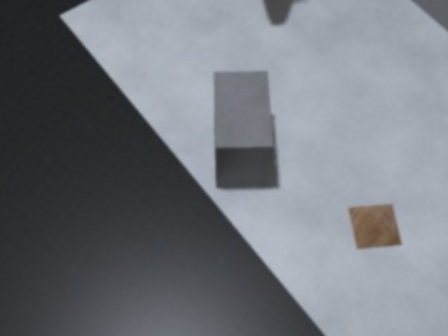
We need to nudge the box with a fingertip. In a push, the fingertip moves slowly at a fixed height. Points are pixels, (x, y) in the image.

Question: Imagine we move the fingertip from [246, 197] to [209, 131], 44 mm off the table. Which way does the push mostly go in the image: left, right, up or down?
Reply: up

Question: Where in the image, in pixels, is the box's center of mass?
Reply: [241, 131]

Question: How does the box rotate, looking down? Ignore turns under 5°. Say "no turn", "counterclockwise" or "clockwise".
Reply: clockwise
